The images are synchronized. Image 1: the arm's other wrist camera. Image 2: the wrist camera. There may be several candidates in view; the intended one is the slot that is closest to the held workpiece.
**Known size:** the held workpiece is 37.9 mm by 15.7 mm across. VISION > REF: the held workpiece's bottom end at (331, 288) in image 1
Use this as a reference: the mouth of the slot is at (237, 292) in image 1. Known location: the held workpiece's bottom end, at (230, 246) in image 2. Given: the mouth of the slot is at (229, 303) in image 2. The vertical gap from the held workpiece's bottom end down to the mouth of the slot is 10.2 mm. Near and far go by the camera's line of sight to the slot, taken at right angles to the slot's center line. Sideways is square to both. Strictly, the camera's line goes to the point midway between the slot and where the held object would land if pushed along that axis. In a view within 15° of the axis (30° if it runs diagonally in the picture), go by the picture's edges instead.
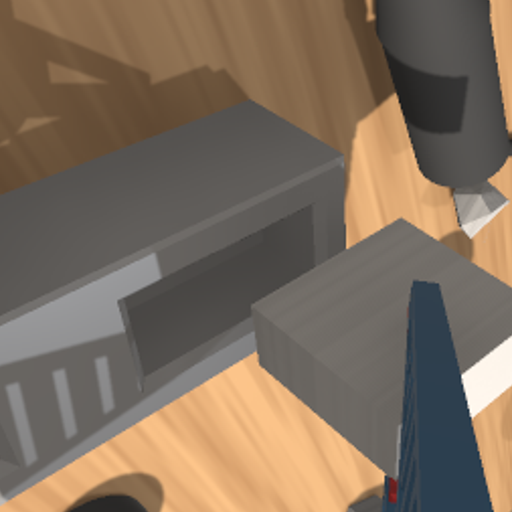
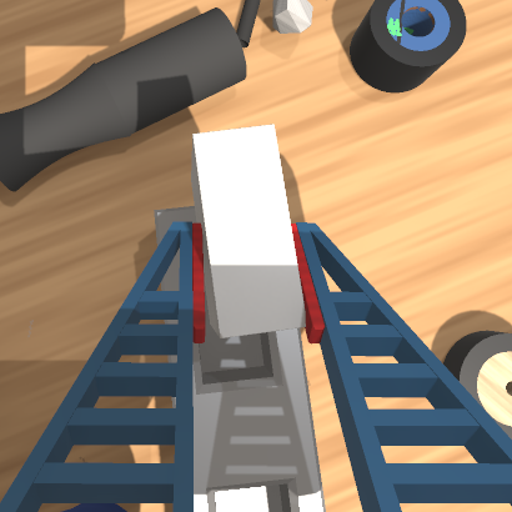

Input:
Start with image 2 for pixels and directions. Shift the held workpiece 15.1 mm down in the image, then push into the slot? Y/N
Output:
Yes. It's already straight, so go ahead.
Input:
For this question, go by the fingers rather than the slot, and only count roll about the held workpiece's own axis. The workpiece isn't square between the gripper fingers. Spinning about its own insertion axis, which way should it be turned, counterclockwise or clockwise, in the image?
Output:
clockwise
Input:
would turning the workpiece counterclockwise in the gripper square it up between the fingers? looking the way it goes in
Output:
no
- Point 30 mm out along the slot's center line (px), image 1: (341, 376)
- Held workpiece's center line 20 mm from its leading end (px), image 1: (403, 341)
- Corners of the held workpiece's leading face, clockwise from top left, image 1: (250, 305), (400, 217), (398, 274), (258, 364)
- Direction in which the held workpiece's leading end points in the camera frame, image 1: [-0.72, -0.50, 0.48]
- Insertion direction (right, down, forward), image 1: [-0.72, -0.49, 0.49]
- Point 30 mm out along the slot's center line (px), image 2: (239, 308)
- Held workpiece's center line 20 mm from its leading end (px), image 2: (238, 237)
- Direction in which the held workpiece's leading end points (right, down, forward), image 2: [-0.01, 0.17, 0.99]
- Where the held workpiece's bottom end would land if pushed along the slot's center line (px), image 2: (227, 249)
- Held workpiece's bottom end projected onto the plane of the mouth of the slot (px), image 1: (298, 264)
